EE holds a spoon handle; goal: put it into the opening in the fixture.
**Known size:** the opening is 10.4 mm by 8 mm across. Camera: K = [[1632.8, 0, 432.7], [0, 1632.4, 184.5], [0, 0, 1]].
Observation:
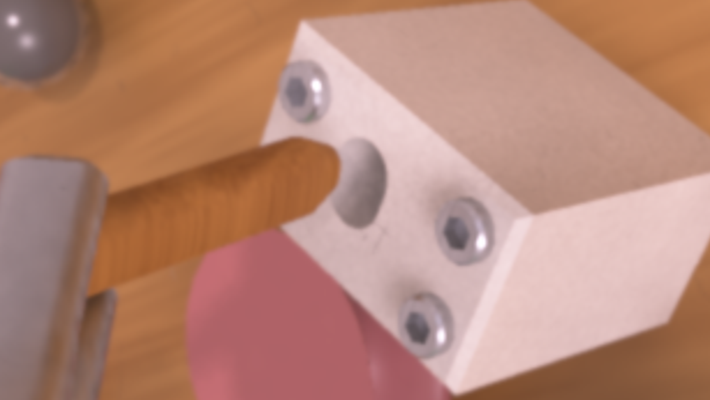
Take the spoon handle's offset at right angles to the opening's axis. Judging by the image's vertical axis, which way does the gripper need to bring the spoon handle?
Down

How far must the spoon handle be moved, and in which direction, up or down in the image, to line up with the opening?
2.3 mm down

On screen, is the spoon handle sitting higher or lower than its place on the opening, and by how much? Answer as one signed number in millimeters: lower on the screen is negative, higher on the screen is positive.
+2.3 mm

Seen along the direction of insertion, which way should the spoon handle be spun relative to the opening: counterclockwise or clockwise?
It should be spun clockwise.

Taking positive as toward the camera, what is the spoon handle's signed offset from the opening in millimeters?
-1.0 mm

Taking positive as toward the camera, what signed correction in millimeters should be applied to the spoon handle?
+1.0 mm

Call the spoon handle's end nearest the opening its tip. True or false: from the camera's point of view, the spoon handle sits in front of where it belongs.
False

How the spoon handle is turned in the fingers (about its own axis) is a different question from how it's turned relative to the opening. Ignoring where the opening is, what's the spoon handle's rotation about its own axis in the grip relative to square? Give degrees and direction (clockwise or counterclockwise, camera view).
10° counterclockwise

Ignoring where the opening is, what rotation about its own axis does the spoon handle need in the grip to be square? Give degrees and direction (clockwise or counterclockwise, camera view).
10° clockwise

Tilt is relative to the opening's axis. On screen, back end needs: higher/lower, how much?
Higher, 6°
